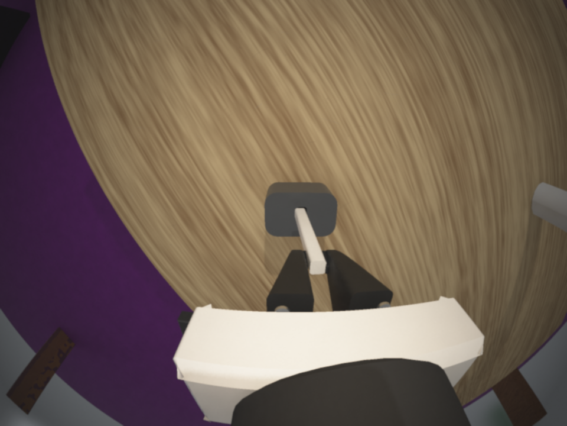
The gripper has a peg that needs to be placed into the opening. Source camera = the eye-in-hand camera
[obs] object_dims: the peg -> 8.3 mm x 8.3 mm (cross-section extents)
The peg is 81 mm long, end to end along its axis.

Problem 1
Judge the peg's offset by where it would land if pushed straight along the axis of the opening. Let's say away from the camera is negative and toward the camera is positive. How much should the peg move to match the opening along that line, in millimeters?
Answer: -5.2 mm
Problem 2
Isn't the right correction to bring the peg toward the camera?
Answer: No
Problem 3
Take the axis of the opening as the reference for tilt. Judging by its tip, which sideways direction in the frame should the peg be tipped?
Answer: Right
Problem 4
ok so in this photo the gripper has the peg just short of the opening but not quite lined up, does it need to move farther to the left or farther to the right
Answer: farther to the right
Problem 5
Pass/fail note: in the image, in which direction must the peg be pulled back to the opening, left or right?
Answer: Right
